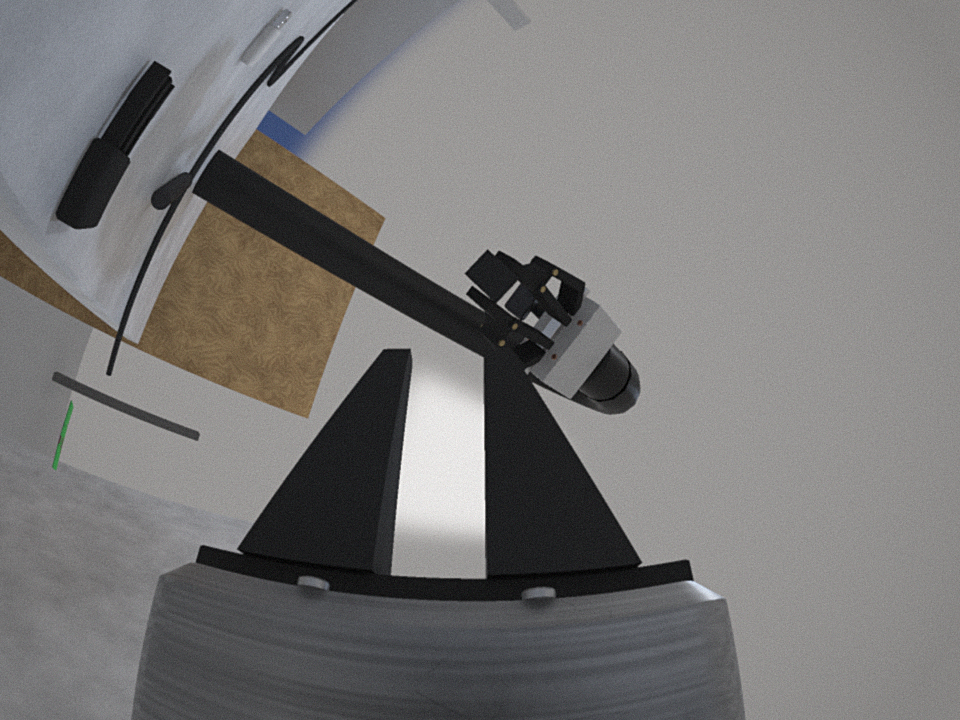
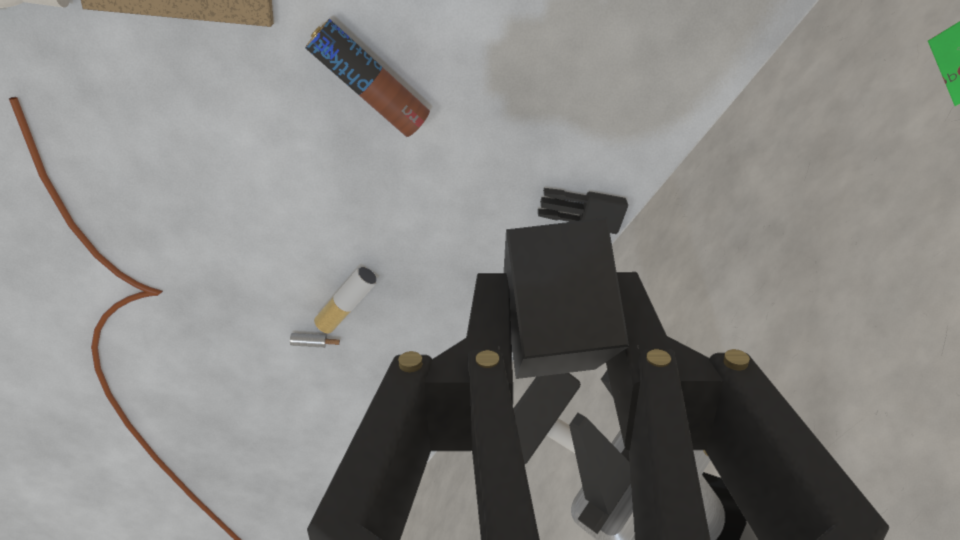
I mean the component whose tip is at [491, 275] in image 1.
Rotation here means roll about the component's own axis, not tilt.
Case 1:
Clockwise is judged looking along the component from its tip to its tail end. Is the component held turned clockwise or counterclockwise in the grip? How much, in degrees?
Clockwise, 6.4 degrees

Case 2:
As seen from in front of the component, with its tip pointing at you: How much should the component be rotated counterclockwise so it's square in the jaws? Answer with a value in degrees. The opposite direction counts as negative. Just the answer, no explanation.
6.4

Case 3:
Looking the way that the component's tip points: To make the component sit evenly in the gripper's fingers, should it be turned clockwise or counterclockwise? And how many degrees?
Clockwise, 6.4 degrees
